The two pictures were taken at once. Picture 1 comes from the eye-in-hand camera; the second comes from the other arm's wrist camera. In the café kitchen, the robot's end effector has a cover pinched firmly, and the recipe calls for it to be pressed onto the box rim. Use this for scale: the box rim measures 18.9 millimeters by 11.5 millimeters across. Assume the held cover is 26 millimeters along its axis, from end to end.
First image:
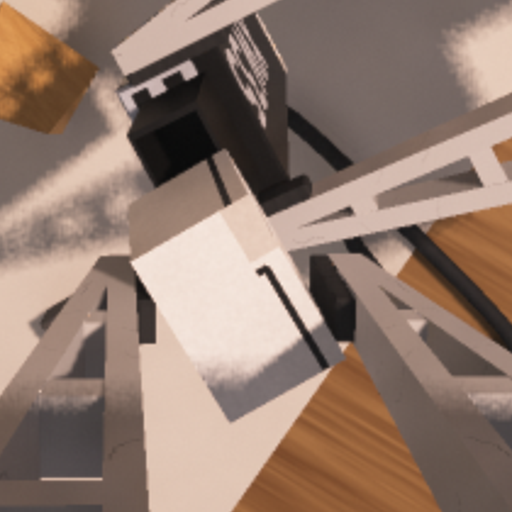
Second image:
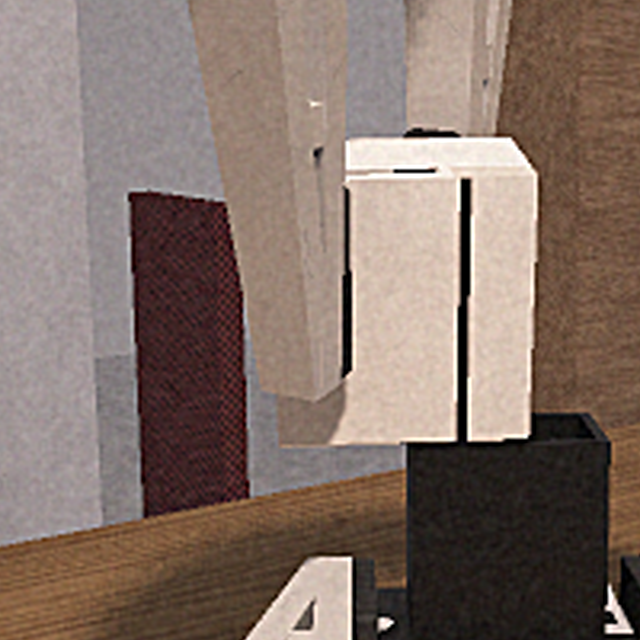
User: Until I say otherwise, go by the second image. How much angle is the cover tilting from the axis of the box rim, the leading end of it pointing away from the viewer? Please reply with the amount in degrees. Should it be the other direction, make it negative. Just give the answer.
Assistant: 10
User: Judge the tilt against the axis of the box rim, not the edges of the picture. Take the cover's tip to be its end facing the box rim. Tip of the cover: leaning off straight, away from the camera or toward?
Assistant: Away
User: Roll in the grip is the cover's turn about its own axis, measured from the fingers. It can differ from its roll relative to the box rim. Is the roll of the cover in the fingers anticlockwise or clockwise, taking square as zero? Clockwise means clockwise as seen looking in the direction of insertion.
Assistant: Anticlockwise
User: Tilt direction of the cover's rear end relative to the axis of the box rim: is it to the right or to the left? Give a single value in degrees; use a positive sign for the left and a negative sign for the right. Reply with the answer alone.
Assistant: -1
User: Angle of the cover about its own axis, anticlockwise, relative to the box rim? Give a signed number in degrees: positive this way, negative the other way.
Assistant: 2
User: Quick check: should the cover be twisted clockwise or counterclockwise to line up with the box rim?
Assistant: clockwise
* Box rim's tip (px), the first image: [191, 174]
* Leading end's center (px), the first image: [217, 244]
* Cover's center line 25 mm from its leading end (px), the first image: [238, 309]
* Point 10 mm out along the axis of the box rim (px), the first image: [185, 198]
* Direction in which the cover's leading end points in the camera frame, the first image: [0.01, -0.12, 0.99]
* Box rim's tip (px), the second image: [504, 427]
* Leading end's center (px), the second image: [397, 410]
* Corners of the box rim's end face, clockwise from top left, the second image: [405, 414], [589, 412], [610, 441], [411, 444]
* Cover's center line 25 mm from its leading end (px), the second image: [397, 163]
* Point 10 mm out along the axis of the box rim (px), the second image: [504, 327]
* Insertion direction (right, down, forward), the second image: [0.01, 0.99, 0.17]
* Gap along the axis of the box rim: 1.6 mm
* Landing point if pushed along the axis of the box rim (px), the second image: [397, 426]
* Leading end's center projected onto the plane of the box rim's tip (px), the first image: [218, 240]
